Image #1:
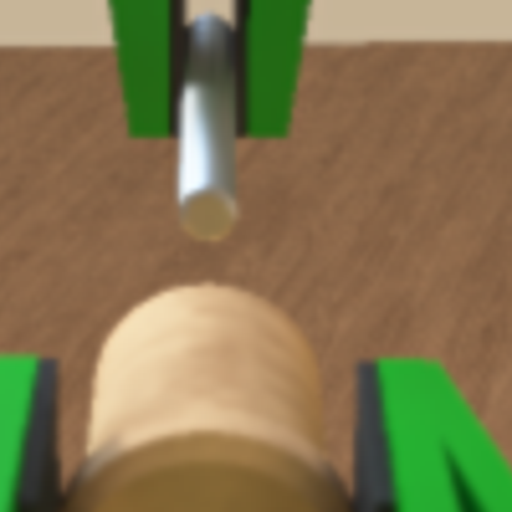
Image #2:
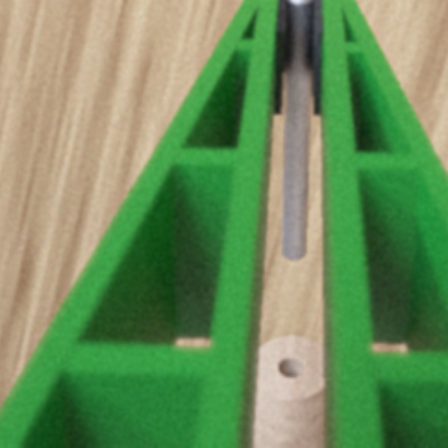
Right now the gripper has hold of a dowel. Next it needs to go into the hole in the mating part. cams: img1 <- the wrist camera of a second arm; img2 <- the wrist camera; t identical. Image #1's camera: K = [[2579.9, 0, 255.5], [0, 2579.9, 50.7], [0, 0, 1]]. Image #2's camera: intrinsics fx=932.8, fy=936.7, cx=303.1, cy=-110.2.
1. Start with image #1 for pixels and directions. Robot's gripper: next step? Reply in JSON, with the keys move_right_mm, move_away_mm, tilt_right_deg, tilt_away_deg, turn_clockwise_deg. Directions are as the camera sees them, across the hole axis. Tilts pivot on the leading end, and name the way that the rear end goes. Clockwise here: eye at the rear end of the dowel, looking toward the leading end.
{"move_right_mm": 0.1, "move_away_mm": 2.0, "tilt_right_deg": 0, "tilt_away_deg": -1, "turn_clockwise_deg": 0}
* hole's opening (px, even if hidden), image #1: [207, 389]
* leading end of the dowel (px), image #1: [208, 216]
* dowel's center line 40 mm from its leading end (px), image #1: [209, 56]
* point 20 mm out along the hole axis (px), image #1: [208, 270]
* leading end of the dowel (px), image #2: [294, 254]
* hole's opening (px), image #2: [291, 366]
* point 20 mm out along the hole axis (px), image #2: [293, 272]
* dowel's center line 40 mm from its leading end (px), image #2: [299, 34]
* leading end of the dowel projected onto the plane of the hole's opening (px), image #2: [290, 375]
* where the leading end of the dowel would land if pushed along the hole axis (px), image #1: [206, 360]
